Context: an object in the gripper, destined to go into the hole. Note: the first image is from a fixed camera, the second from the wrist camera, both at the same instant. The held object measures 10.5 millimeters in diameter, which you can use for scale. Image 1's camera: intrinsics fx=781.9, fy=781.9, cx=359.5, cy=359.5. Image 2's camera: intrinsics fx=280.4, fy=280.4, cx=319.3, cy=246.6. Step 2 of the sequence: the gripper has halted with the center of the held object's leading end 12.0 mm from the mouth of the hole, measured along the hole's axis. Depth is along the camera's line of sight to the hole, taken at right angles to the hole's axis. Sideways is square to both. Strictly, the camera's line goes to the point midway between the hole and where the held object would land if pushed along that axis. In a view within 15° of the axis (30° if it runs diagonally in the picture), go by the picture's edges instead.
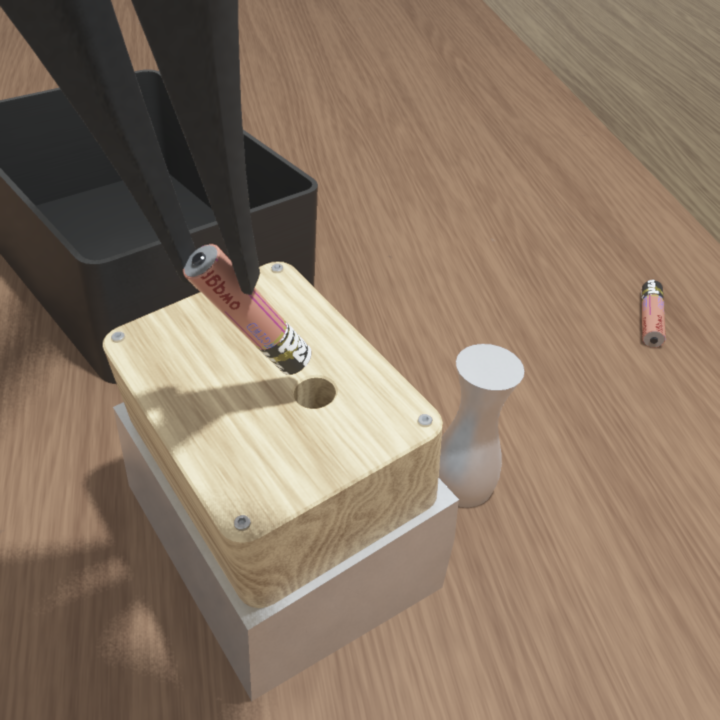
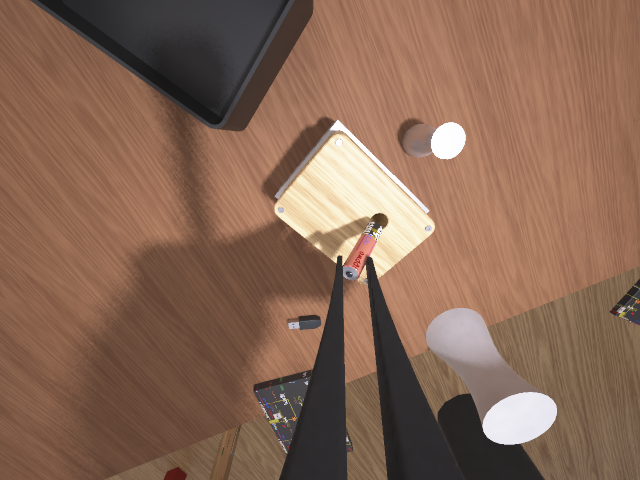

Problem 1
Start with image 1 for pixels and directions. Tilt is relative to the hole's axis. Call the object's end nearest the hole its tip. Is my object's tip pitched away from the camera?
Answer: Yes.

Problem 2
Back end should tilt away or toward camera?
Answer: away

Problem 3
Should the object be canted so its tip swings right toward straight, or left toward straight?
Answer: Left

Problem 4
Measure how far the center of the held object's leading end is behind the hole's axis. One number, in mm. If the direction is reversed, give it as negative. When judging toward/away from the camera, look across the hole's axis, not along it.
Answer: 2

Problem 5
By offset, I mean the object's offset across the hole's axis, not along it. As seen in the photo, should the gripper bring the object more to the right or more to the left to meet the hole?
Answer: It should bring it more to the right.

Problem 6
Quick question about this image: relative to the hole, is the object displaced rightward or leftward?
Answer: It's displaced leftward.

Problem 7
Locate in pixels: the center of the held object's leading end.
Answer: [295, 359]

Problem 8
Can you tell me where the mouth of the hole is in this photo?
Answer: [314, 391]

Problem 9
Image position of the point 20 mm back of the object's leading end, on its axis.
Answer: [256, 318]

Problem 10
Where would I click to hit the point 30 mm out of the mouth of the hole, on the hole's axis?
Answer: [306, 314]

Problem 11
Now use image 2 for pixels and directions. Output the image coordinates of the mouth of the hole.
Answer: [379, 222]

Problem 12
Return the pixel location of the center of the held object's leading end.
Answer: [374, 228]

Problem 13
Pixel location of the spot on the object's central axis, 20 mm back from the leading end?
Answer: [364, 247]

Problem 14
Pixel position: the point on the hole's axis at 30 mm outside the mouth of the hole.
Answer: [386, 240]

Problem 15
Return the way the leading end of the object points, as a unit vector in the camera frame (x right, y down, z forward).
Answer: [0.43, -0.58, 0.69]

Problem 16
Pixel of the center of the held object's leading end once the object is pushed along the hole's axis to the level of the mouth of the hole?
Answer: [372, 221]

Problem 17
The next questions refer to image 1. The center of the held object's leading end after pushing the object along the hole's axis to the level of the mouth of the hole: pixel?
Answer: [299, 388]
